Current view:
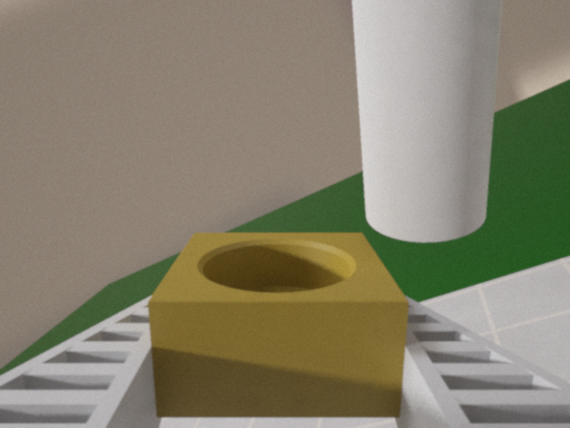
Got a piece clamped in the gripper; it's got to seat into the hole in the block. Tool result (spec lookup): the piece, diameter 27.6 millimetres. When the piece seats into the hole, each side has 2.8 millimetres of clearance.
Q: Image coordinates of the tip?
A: (423, 212)
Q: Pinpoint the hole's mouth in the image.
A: (276, 261)
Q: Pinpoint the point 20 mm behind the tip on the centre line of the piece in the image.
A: (423, 133)
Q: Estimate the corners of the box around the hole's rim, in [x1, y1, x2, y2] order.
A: [202, 240, 350, 290]
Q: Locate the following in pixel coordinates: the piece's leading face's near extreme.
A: (432, 242)
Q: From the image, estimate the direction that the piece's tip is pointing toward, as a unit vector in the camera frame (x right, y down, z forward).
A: [0.15, 0.87, 0.47]
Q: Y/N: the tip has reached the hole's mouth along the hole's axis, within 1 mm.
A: no
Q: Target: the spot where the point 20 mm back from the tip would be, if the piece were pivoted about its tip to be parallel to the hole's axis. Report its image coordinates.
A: (430, 128)
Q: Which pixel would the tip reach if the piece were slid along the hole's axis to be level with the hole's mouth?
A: (420, 246)
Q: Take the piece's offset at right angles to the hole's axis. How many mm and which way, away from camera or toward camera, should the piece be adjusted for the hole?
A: 16.7 mm toward the camera.
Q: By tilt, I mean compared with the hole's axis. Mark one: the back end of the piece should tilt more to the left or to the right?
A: right
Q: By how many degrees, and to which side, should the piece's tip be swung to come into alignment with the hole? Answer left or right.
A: 6.1 degrees, left
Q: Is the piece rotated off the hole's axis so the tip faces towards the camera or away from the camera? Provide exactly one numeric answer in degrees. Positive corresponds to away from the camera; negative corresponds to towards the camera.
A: +15.2
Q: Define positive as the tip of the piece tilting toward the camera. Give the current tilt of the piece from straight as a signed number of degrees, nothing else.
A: -15.2
